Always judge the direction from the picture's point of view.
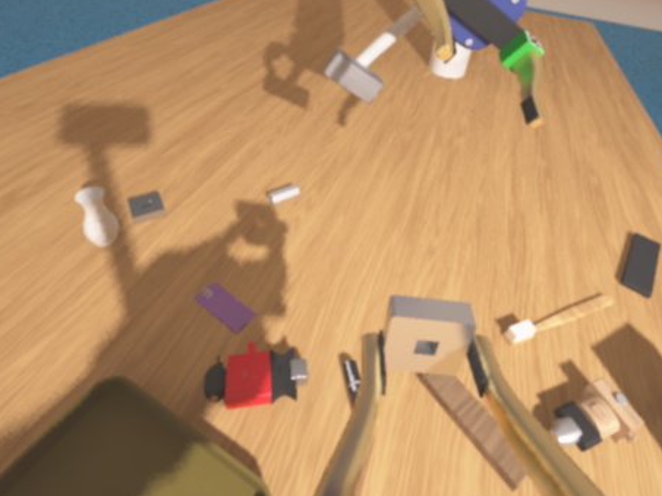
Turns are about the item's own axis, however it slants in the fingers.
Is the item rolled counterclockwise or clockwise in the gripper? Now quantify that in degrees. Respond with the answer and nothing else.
6° clockwise
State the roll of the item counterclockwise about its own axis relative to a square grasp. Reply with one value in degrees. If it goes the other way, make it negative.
-6
